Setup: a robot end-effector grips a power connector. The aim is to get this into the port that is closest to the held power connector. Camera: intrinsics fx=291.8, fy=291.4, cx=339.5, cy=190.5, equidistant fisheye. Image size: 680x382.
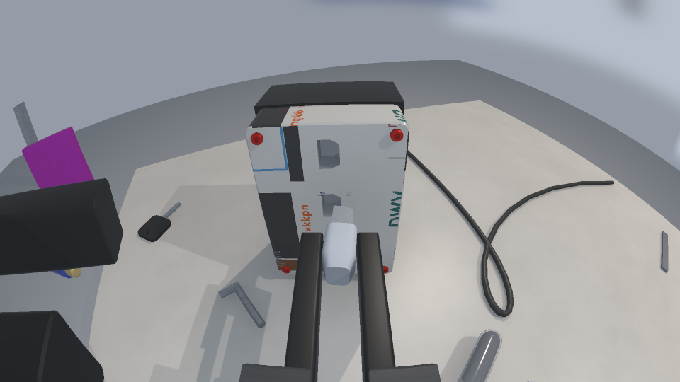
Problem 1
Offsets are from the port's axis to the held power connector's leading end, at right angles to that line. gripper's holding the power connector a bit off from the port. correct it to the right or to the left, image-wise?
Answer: to the left
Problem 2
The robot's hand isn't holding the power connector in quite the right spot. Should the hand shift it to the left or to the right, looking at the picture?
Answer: It should shift it to the left.
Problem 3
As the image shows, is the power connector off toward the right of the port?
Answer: Yes
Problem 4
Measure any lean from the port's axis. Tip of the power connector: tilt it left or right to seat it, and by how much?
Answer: Left by 3°
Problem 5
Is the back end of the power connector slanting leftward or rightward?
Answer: It slants leftward.
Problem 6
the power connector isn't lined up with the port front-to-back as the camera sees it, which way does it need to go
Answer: back, away from the camera
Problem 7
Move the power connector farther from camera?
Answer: Yes
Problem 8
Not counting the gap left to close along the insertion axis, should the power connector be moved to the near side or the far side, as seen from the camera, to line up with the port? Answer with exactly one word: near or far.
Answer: far
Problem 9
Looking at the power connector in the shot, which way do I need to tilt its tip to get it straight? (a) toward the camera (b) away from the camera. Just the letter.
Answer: b
